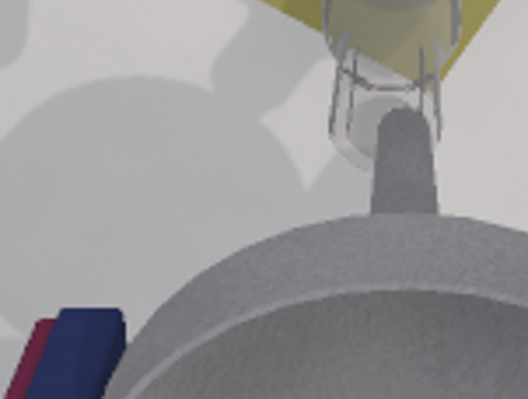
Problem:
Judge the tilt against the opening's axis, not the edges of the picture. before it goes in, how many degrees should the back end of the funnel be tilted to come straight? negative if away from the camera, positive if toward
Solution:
-3°
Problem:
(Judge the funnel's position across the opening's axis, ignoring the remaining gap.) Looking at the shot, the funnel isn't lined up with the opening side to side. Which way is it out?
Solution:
Right
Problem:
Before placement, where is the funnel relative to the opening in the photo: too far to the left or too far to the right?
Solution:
It's too far to the right.
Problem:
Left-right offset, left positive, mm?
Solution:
-2.9 mm
